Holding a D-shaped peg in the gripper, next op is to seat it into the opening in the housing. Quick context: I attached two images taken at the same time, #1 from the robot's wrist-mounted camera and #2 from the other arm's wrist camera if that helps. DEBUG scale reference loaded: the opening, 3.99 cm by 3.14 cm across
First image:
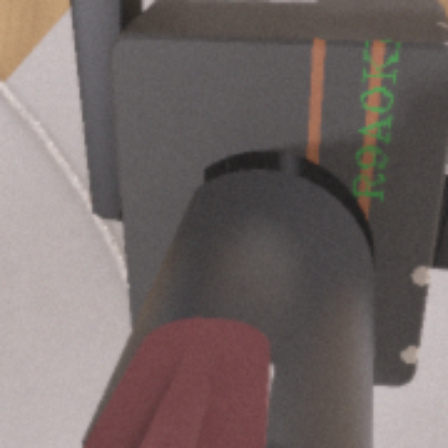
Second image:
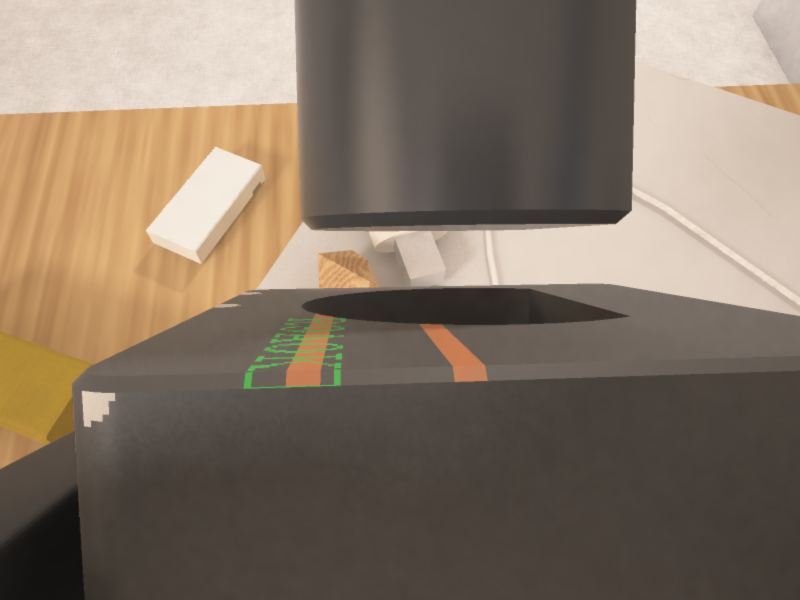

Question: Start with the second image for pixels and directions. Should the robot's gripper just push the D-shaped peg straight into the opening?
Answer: Yes. It's lined up and straight, so slide it straight in.
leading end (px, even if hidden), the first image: (262,282)
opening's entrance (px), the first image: (266,263)
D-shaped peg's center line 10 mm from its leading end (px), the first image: (256,307)
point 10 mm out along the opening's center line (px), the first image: (261,286)
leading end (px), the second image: (474,228)
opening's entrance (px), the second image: (474,301)
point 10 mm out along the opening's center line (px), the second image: (474,215)
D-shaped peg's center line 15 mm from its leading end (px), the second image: (474,95)
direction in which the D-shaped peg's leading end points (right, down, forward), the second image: [0.01, 1.00, 0.09]
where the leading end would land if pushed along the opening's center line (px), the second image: (474,301)
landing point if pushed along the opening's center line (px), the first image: (266,263)

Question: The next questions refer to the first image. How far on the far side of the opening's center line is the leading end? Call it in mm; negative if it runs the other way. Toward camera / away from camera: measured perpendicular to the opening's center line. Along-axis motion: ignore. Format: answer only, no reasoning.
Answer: 0.0
